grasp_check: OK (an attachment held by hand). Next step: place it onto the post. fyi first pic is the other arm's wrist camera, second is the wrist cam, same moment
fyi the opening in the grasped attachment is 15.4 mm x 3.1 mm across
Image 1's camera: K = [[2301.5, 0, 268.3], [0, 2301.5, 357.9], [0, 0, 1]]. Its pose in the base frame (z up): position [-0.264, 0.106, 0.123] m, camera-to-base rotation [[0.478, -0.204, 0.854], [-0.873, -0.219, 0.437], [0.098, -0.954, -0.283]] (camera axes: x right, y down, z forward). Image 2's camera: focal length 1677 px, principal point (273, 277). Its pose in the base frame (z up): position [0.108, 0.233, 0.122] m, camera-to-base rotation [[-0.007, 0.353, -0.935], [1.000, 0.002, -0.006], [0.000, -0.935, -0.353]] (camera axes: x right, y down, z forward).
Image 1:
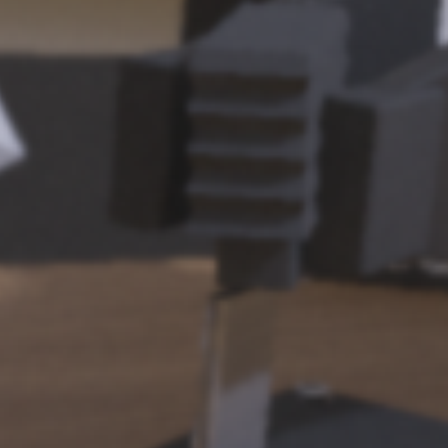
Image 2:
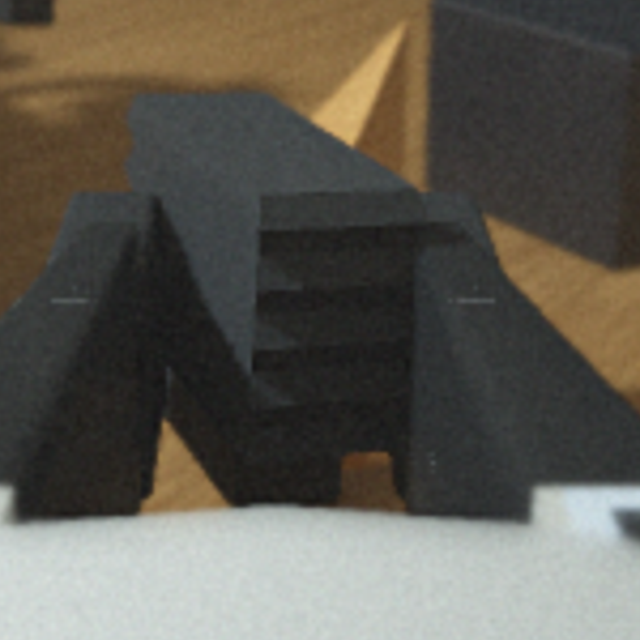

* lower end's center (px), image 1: (267, 266)
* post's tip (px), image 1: (244, 286)
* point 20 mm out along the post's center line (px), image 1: (260, 124)
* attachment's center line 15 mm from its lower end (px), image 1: (271, 144)
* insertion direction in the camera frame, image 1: [-0.10, 0.95, 0.28]
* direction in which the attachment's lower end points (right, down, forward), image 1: [-0.03, 0.95, 0.30]
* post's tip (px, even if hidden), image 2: (273, 483)
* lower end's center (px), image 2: (246, 459)
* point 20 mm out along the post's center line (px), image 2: (273, 273)
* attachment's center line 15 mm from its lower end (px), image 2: (255, 297)
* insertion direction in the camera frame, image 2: [0.00, 0.94, 0.35]
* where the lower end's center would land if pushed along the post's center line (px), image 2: (246, 488)
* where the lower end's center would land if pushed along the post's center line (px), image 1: (265, 289)

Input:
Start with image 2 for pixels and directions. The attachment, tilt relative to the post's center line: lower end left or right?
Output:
left

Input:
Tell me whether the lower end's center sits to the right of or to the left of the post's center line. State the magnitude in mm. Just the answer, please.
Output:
2 mm left

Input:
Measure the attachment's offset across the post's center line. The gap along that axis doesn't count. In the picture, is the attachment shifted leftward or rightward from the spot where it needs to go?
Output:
It's shifted leftward.

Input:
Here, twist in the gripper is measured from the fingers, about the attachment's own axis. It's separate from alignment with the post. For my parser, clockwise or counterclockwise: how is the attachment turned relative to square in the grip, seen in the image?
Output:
counterclockwise

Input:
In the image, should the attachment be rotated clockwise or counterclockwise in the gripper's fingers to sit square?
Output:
clockwise

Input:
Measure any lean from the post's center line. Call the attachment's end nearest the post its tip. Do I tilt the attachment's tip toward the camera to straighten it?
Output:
No.

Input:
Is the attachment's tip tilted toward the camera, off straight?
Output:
Yes.

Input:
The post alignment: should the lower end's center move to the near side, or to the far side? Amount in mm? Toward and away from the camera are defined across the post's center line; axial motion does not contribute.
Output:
1 mm to the far side

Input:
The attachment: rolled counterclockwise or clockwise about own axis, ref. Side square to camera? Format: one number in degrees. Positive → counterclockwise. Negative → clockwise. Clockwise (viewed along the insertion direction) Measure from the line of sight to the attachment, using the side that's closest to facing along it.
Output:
20

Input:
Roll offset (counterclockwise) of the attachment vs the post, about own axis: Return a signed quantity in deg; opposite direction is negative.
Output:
20

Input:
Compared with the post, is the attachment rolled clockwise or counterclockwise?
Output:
counterclockwise
